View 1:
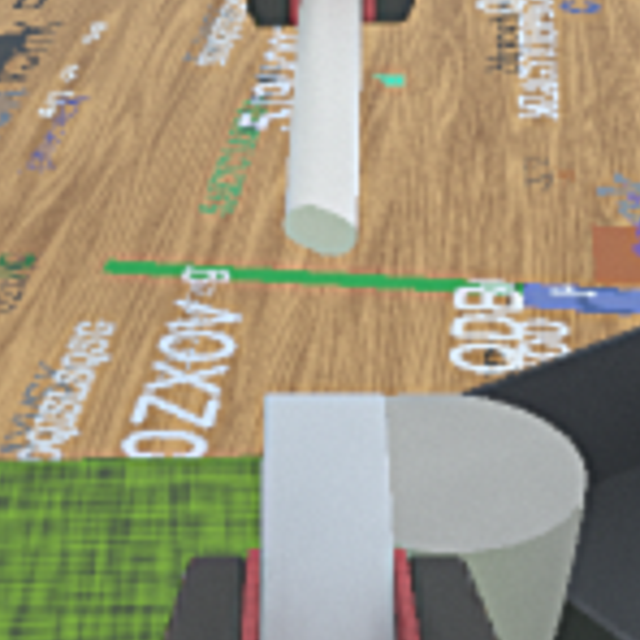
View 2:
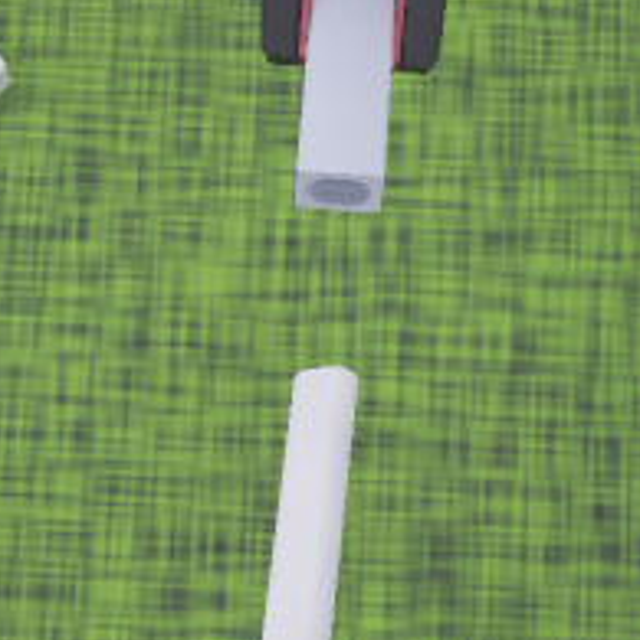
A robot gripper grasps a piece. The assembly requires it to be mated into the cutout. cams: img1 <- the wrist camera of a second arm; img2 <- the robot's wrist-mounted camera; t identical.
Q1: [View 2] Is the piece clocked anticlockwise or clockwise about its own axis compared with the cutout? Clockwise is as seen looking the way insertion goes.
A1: Anticlockwise
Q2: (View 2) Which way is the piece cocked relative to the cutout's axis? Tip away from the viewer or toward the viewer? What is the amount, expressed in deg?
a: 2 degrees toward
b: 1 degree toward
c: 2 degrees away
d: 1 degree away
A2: c
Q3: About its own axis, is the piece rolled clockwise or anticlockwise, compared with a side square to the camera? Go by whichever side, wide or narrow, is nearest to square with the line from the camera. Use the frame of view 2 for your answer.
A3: Anticlockwise
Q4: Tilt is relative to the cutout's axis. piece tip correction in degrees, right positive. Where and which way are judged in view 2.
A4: -2
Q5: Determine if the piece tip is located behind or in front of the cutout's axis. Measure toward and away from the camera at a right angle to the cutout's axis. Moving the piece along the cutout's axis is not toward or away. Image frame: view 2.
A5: In front
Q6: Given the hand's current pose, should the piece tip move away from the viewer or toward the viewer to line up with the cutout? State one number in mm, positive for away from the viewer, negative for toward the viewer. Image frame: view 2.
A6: 2.2
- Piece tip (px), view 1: [320, 230]
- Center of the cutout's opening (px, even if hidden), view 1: [324, 428]
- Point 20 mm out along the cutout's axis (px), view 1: [322, 284]
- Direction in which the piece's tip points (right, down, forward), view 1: [-0.04, 0.67, -0.74]
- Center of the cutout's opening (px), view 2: [338, 192]
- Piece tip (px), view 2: [326, 378]
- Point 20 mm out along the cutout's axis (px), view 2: [327, 343]
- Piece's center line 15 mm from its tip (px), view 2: [312, 502]
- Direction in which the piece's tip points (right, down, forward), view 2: [0.12, -0.93, 0.34]
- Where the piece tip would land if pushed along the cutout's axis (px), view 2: [340, 181]
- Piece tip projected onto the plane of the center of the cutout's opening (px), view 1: [323, 408]
